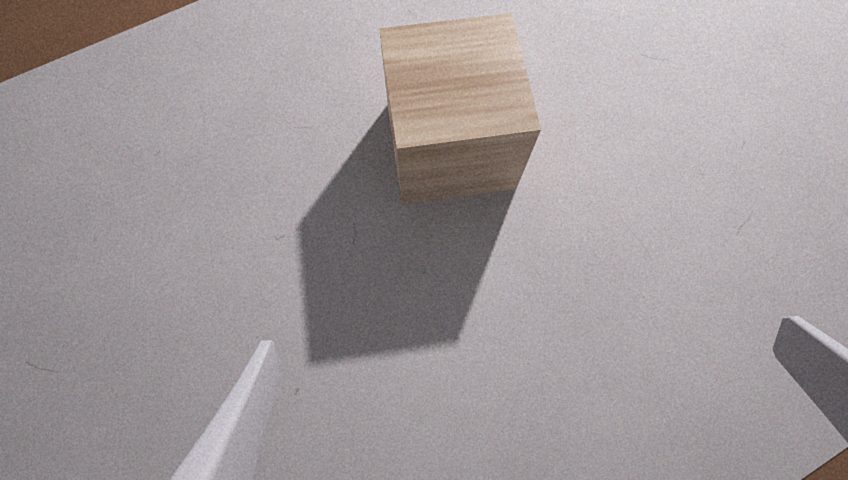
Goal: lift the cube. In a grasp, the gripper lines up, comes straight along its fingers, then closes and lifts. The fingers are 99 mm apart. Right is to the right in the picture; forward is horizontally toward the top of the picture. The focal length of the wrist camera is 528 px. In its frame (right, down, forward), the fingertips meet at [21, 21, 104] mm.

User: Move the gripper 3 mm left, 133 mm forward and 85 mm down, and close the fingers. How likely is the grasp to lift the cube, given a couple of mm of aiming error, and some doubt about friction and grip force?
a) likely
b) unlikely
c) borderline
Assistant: b

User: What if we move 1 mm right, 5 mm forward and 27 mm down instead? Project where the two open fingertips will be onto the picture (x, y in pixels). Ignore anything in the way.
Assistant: [309, 346] and [706, 328]
